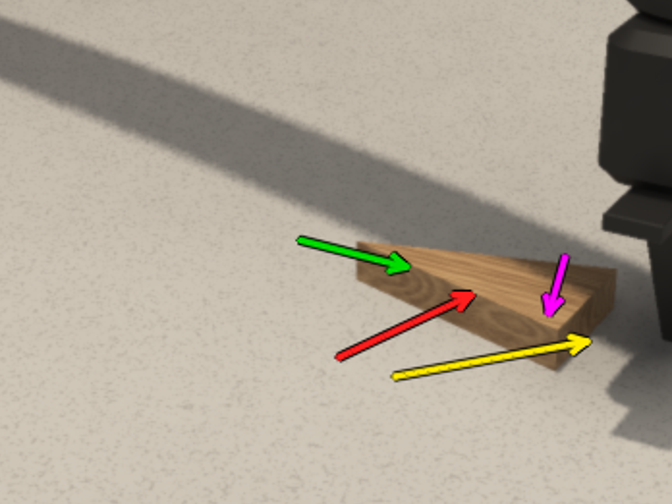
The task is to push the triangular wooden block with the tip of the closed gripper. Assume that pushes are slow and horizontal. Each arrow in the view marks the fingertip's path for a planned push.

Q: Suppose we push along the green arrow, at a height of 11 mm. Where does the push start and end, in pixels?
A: From (300, 240) to (406, 266)

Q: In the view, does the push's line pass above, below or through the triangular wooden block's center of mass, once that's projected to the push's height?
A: Through it

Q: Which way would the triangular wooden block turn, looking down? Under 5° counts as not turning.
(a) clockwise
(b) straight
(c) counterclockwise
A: b
